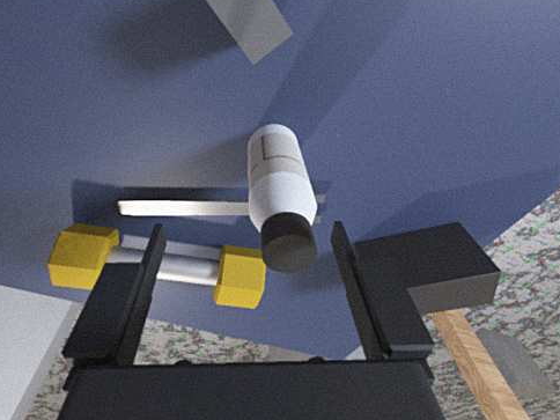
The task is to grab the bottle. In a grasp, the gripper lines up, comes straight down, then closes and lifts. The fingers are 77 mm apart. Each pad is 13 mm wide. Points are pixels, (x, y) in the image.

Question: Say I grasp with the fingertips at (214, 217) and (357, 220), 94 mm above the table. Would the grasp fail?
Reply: No.
